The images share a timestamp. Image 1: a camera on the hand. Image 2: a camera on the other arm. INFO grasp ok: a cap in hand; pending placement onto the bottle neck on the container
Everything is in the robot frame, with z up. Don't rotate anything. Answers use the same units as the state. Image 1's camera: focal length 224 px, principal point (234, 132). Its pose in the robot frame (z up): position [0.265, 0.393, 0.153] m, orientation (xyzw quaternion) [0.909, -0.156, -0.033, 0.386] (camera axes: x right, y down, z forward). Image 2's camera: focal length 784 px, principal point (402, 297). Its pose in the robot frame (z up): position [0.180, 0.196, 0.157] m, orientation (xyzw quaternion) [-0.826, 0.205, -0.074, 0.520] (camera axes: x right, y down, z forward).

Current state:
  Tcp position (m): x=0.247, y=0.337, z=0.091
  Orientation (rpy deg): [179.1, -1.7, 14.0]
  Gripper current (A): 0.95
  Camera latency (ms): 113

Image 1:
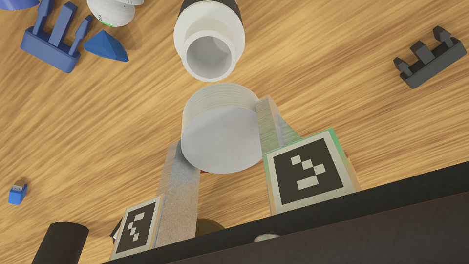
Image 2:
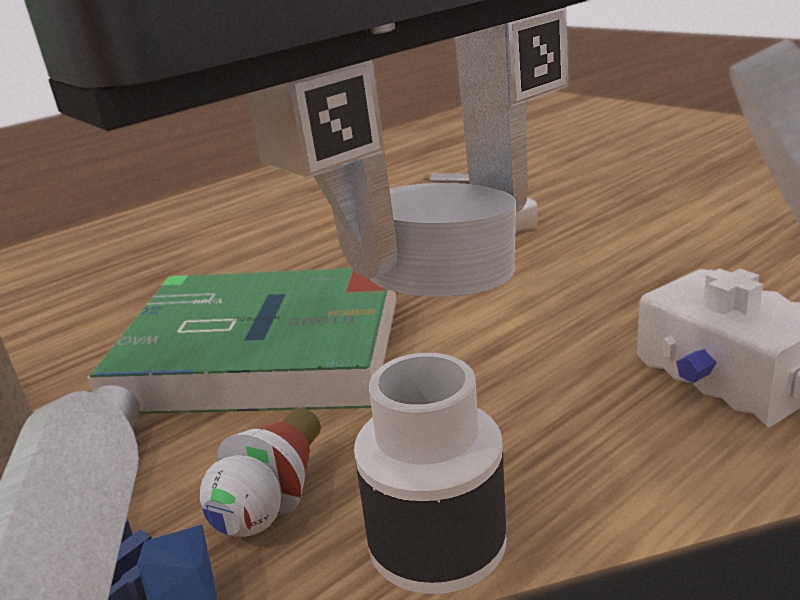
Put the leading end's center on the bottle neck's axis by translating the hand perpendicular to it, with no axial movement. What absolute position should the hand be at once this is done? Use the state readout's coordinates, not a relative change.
x=0.244, y=0.347, z=0.091
